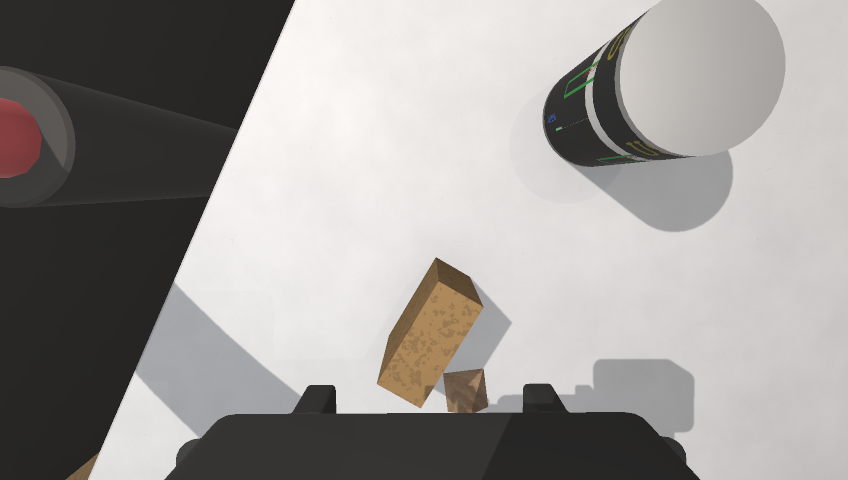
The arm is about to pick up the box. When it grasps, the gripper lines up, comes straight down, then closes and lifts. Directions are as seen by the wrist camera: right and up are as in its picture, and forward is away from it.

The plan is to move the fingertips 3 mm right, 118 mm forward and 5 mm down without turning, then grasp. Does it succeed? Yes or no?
Yes
